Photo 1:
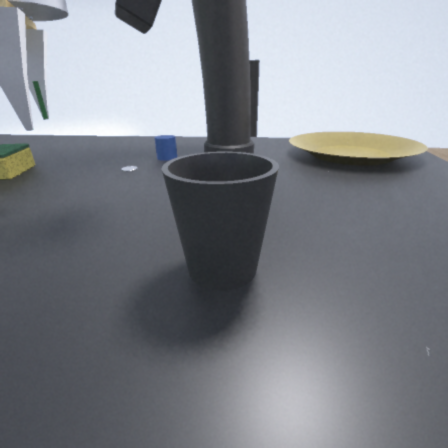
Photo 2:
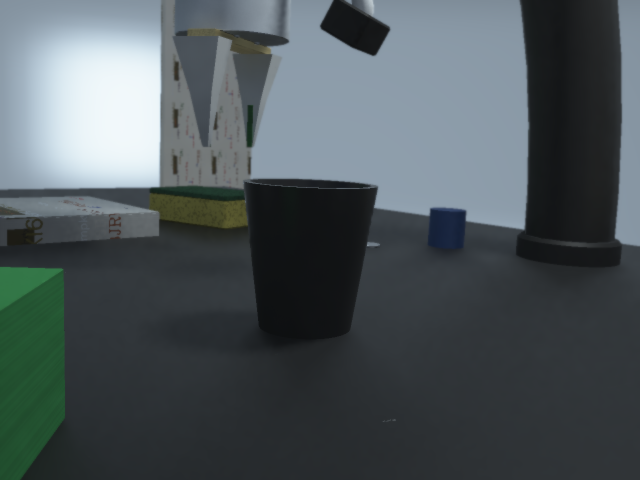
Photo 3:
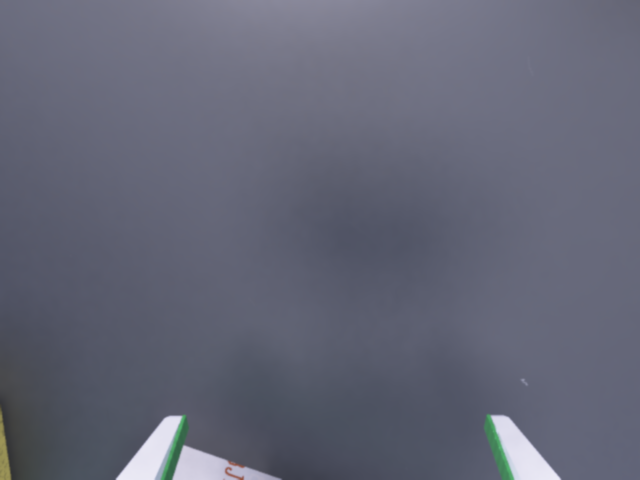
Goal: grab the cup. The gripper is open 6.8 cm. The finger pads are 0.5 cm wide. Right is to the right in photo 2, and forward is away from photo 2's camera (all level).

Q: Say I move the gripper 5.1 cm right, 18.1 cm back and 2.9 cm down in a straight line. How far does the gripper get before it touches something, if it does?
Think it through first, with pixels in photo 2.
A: Path of the gripper's tip: (229, 147) to (285, 216)
Height above the table: 8.8 cm to 5.9 cm
After 13.9 cm, a finger hits the cup at (244, 180).
Answer: About 13.9 cm
